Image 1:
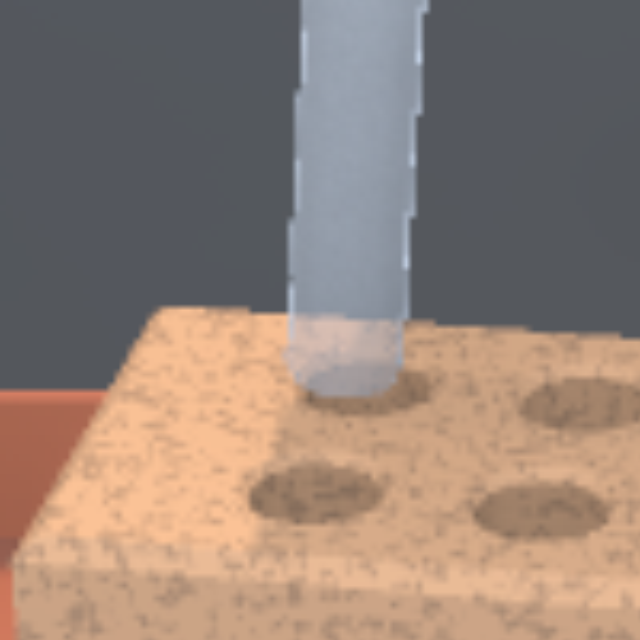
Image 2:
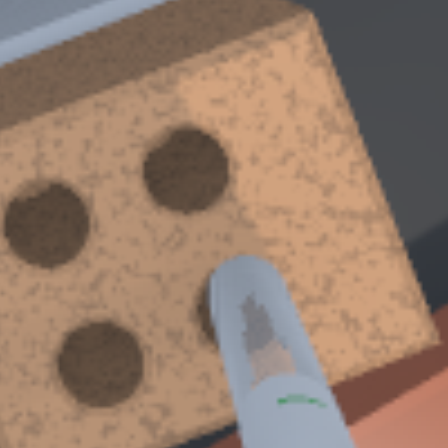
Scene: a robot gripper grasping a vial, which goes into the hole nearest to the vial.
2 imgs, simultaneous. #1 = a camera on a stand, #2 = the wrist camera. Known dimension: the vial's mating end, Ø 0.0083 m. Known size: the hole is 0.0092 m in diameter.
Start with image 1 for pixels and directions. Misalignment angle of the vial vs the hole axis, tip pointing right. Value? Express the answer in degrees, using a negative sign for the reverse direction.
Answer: -5
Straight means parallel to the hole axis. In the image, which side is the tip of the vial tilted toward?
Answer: Left
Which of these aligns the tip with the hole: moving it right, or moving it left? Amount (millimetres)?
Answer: 1.6 mm right
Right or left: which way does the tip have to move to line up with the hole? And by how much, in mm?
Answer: 1.6 mm right
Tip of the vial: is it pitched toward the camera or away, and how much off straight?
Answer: Away, 3°
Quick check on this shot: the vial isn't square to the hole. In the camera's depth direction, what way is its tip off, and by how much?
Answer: Away from the camera, 3°
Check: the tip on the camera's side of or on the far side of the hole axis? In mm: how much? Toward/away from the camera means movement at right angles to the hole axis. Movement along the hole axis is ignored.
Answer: 2.1 mm to the camera's side
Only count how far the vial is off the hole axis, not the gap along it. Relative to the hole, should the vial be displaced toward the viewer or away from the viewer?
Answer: Away from the viewer
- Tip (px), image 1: (343, 371)
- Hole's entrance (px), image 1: (366, 381)
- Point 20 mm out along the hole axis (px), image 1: (355, 127)
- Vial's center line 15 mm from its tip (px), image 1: (353, 185)
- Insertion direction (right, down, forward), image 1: [0.02, 0.88, 0.47]
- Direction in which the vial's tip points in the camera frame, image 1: [-0.07, 0.86, 0.51]
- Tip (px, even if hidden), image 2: (246, 292)
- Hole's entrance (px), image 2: (242, 312)
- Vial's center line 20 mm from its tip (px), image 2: (263, 344)
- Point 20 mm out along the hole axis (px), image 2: (280, 364)
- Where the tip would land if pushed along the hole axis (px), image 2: (243, 288)
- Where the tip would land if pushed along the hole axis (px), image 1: (344, 395)
